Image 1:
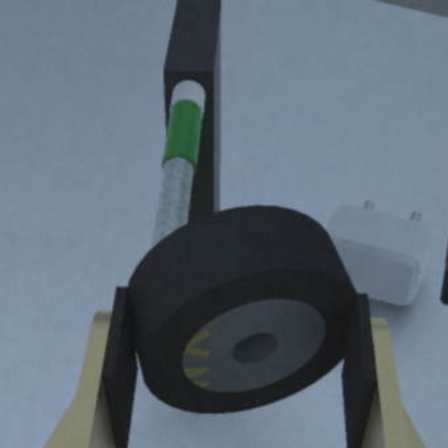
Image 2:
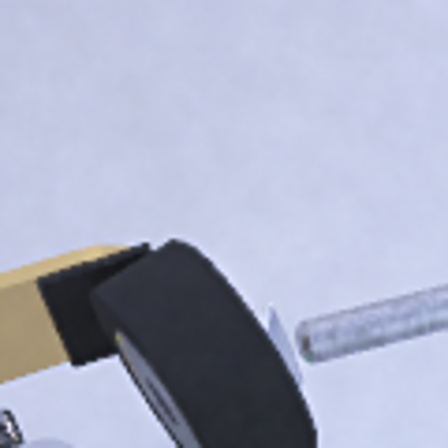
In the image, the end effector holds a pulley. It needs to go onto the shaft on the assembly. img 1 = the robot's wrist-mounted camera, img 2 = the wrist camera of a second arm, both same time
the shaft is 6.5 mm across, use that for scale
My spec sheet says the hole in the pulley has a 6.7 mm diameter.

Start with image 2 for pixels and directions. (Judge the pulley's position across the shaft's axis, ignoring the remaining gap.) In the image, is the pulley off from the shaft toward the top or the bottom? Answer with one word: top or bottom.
top

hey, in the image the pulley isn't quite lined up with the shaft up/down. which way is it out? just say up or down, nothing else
up

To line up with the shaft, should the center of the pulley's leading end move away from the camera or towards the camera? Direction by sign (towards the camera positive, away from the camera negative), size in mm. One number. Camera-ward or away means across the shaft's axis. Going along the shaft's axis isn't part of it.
-24

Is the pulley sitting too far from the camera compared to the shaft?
No

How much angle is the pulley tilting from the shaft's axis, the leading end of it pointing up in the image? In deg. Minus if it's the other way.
19

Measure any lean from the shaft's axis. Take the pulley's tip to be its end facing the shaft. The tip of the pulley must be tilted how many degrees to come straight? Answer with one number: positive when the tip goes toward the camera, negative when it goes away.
+3°

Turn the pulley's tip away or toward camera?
toward

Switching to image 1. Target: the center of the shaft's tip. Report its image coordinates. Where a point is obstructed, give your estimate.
(155, 330)

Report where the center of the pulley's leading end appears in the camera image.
(231, 281)

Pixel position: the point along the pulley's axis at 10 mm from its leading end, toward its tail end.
(250, 334)

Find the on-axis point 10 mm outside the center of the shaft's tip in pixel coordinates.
(149, 372)

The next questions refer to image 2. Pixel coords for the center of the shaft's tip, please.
(299, 344)

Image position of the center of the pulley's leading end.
(245, 345)

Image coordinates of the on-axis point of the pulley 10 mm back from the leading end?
(177, 390)

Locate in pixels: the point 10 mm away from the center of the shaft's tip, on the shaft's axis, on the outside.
(231, 362)

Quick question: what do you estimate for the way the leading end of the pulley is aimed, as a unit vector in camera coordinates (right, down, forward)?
[0.82, -0.54, 0.20]

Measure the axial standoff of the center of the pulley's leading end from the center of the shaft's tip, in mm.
11 mm

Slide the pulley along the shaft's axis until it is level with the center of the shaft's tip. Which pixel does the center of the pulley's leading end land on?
(330, 324)

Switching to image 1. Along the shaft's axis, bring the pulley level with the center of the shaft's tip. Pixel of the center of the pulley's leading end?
(233, 236)
